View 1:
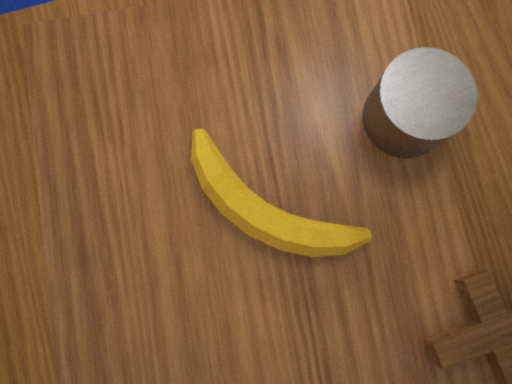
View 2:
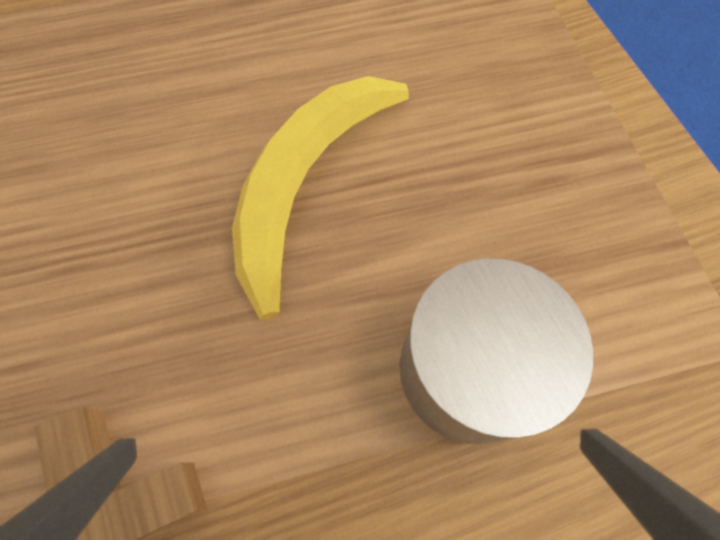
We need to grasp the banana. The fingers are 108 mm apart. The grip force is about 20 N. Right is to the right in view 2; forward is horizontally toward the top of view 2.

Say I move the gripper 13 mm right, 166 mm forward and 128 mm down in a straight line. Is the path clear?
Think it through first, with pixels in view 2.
Path of the gripper's tip: (359, 443) to (380, 168)
Height above the table: 106 mm to -22 mm
After 82 mm, a finger hits the steel cylinder at (517, 276).
Answer: No.
